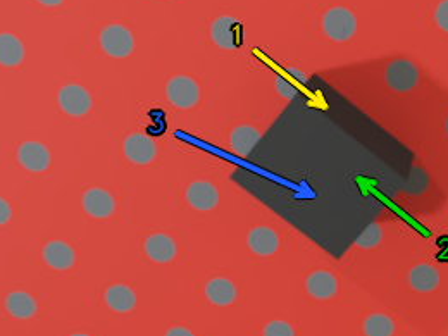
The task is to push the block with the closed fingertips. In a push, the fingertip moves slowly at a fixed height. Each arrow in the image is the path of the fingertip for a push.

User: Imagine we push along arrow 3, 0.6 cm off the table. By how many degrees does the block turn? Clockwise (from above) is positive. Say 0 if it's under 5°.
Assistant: -42
